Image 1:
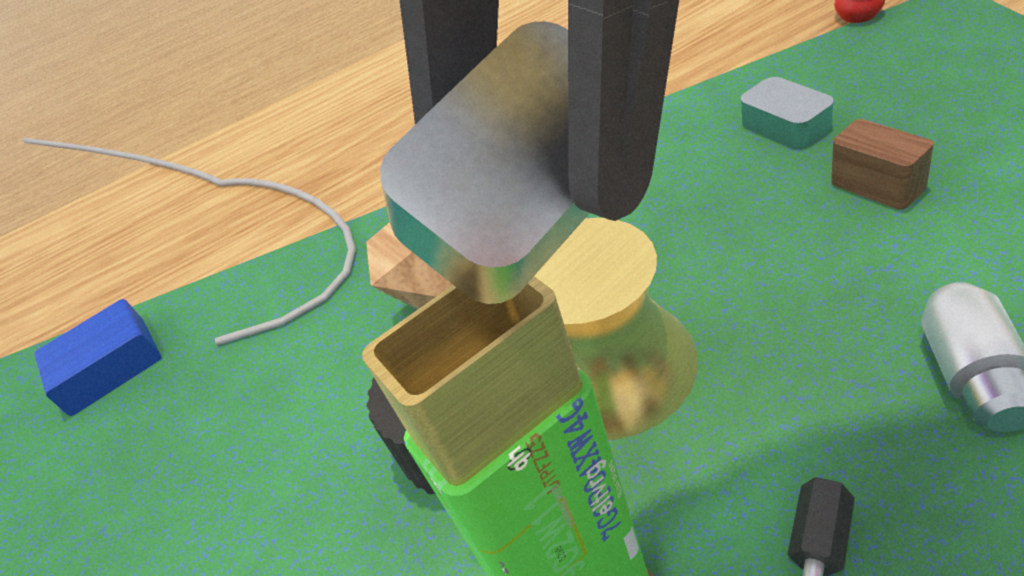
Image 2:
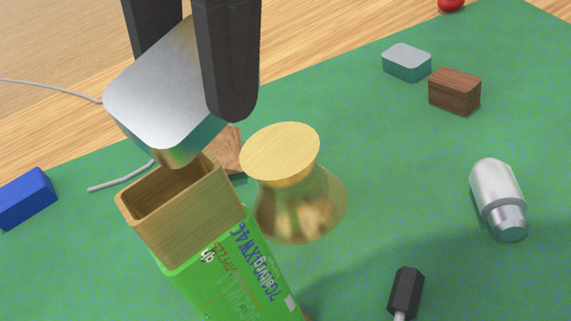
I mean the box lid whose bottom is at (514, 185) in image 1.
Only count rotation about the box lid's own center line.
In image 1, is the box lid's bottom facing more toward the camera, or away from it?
Away
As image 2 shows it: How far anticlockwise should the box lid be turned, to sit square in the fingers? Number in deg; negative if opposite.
2
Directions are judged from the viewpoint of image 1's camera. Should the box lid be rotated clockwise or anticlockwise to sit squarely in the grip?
Anticlockwise
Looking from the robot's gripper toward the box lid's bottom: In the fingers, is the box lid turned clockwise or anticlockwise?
Clockwise
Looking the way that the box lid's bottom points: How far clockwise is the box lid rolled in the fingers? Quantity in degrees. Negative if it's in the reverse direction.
2
